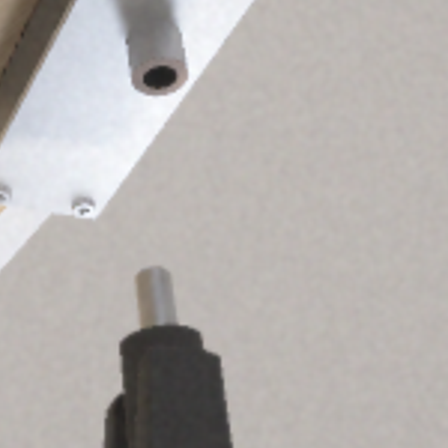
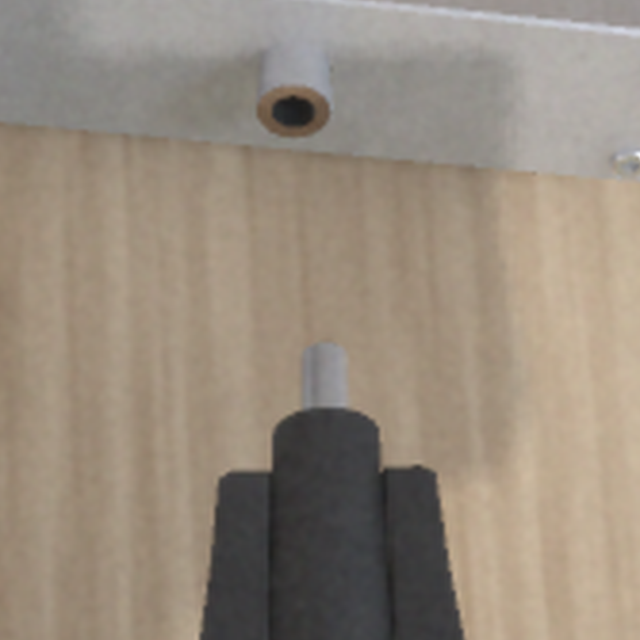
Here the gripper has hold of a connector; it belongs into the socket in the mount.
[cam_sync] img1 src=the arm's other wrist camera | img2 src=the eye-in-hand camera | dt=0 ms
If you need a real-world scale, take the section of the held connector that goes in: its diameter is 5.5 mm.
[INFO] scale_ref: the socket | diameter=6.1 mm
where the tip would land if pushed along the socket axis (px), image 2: (323, 134)
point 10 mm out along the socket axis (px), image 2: (292, 164)
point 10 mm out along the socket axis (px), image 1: (167, 122)

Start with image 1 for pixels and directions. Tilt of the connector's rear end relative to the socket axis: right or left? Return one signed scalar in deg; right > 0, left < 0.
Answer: -1

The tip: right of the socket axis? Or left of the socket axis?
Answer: left

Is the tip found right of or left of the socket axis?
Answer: left
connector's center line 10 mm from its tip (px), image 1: (160, 335)
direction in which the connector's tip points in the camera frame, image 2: [-0.02, -0.70, 0.72]
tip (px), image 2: (324, 350)
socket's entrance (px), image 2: (293, 112)

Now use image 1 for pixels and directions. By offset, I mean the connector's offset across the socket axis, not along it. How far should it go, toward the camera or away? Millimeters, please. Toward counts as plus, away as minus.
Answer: +2.1 mm

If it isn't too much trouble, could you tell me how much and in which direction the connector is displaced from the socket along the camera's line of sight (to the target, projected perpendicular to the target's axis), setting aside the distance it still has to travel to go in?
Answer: 2.1 mm away from the camera
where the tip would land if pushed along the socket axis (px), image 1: (128, 89)
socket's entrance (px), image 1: (160, 77)
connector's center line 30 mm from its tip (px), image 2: (330, 610)
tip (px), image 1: (152, 272)
